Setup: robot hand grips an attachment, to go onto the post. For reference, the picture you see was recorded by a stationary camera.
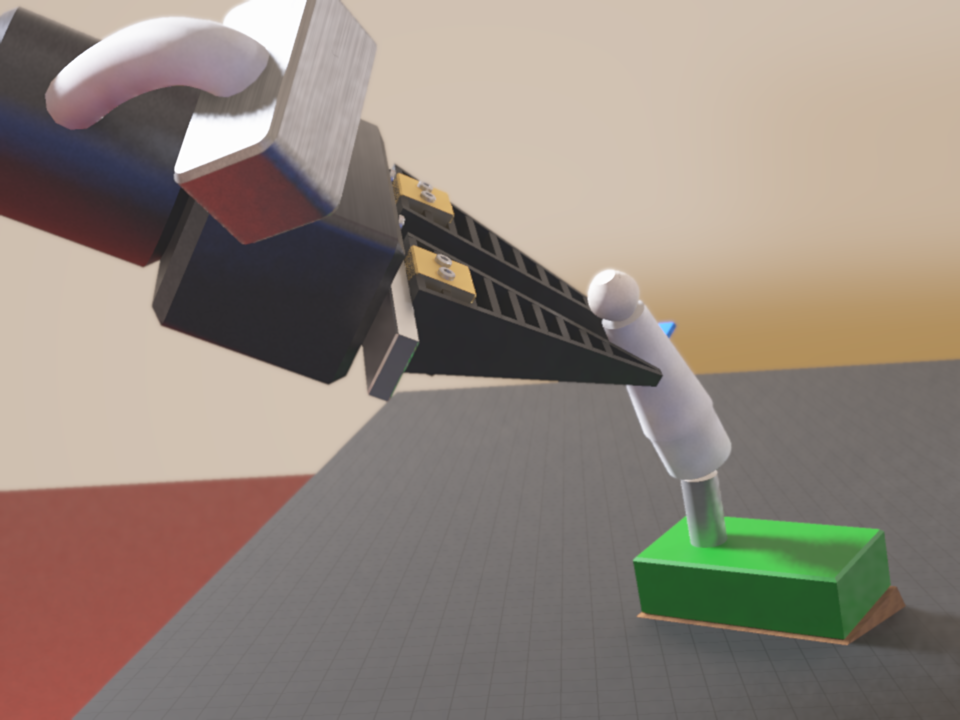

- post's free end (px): (698, 474)
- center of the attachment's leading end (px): (699, 456)
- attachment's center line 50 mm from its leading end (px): (633, 332)
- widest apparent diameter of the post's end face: 37 px
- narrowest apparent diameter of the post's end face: 13 px
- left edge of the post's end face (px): (680, 477)
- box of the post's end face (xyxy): [680, 467, 717, 481]
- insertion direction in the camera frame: [0.18, 0.95, 0.25]
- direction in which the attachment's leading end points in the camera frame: [0.46, 0.75, 0.47]
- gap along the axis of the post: 7.1 mm
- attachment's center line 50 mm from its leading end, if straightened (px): (675, 300)
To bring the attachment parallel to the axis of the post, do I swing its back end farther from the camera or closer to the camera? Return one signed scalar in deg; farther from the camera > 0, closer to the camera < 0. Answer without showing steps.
18
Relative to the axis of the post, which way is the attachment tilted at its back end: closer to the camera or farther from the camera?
closer
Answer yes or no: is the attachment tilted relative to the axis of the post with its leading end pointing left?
no
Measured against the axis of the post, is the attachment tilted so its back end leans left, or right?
left
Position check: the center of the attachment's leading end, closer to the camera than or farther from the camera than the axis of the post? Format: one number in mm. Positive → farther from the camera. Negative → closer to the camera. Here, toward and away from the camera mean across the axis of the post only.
-3.5
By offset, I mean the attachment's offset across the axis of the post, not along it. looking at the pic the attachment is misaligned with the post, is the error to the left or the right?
to the right
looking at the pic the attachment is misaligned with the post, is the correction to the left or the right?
to the left
